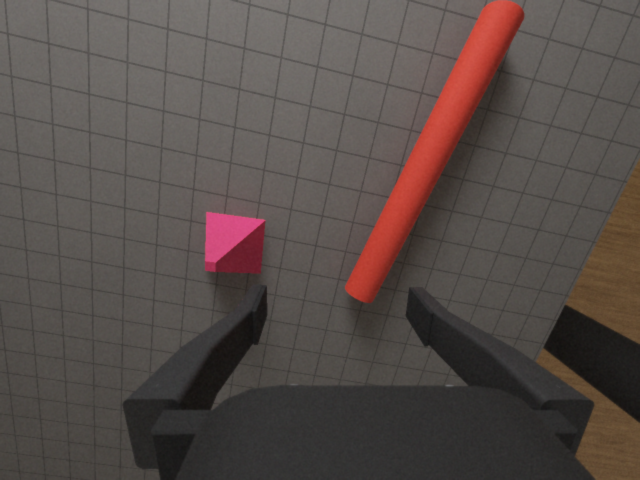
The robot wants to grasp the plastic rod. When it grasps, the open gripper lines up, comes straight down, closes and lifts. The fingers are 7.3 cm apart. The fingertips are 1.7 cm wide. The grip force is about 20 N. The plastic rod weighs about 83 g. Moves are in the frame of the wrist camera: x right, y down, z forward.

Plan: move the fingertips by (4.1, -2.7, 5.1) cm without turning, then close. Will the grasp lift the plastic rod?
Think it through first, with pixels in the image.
Open fingertips: (339, 245) and (439, 247)
Their height above the table: 2.0 cm
Way in: clear.
The fingers overlap it by 0.4 cm from their tips.
They meet a corner or a slope.
That's too steep for friction to hold.
Answer: No
